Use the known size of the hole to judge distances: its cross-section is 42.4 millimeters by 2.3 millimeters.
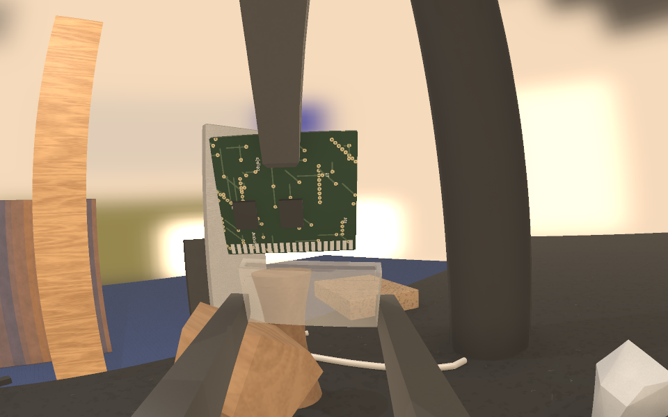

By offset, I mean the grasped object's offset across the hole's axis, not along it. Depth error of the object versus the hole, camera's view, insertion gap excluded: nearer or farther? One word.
farther
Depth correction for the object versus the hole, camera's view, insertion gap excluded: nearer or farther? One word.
nearer
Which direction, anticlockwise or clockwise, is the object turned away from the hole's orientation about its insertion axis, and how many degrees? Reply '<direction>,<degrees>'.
anticlockwise,6
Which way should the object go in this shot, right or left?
It should go right.
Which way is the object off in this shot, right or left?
It's off to the left.
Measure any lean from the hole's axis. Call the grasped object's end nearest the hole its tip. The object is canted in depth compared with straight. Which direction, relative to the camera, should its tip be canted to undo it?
Toward the camera
